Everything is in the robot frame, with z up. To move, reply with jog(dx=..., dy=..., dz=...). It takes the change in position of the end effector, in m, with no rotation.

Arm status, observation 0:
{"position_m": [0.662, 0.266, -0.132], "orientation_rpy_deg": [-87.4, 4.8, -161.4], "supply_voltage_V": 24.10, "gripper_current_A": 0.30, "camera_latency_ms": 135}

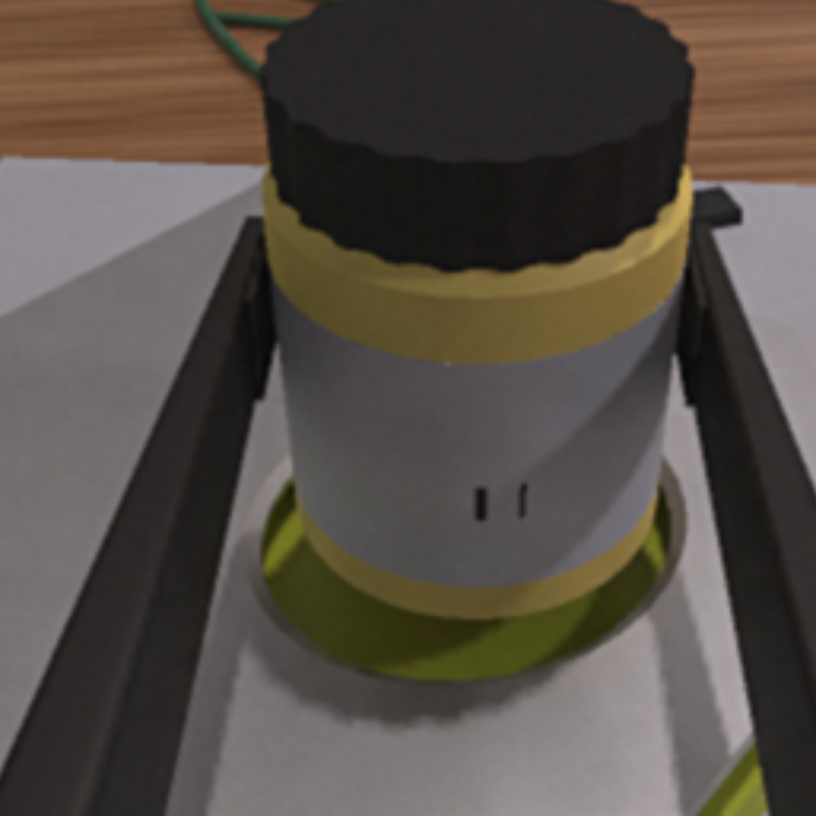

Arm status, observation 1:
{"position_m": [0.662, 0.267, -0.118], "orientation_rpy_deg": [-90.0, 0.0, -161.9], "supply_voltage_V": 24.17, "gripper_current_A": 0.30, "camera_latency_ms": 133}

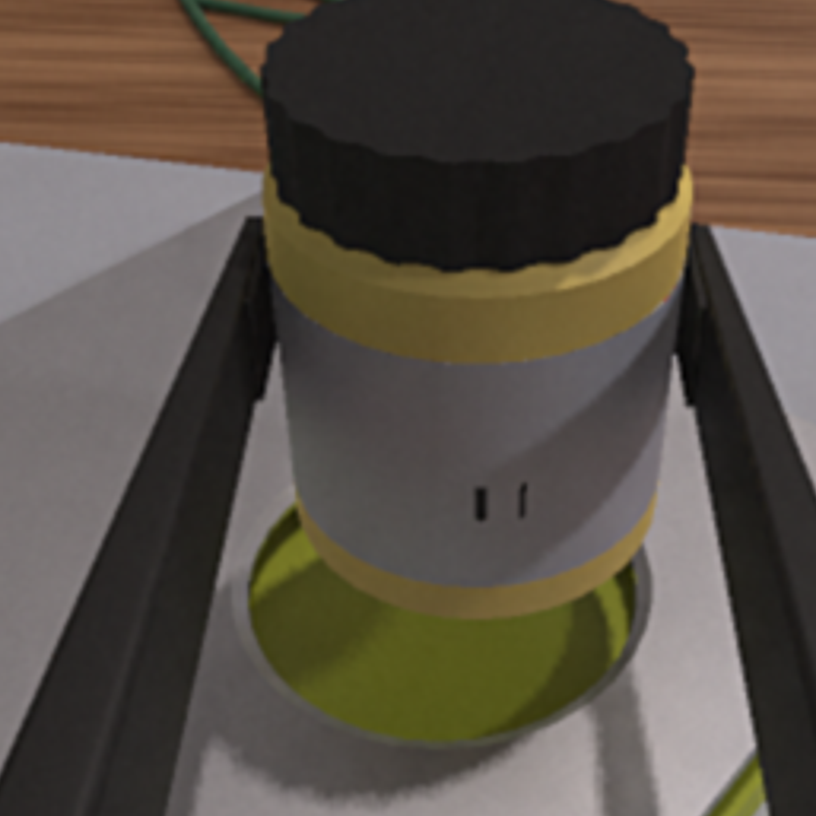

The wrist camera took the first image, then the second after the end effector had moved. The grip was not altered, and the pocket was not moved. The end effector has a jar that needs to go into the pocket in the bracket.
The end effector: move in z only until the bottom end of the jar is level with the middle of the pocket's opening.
jog(dx=0.000, dy=0.000, dz=-0.016)
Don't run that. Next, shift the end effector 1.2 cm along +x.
jog(dx=0.012, dy=0.000, dz=0.000)
